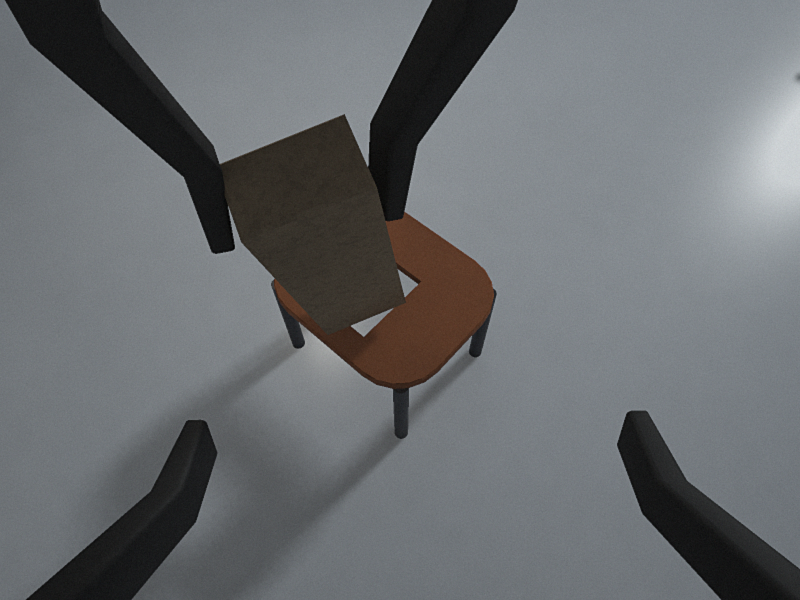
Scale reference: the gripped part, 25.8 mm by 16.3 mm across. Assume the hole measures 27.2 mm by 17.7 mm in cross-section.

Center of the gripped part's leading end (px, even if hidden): (357, 295)
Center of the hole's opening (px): (373, 292)
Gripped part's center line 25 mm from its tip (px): (344, 270)
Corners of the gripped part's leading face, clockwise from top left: (313, 289), (385, 260), (403, 302), (329, 332)
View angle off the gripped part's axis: 18°
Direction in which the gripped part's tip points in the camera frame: [0.07, 0.26, 0.96]
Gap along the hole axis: 6 mm
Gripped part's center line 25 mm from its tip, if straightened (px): (351, 248)
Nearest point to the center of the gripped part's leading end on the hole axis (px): (372, 282)
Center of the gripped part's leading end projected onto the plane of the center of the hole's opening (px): (359, 305)
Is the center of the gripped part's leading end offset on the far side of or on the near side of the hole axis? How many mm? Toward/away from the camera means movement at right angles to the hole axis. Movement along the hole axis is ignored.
4 mm to the near side
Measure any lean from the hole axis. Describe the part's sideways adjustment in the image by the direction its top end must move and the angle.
Right, 6°
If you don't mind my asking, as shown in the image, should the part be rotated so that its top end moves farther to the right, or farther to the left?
Its top end should move 6° farther to the right.
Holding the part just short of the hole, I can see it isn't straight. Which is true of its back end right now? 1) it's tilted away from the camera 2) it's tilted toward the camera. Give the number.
2
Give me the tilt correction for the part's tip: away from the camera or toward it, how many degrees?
Toward the camera, 15°
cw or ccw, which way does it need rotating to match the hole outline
ccw
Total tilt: 16°
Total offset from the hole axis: 6 mm
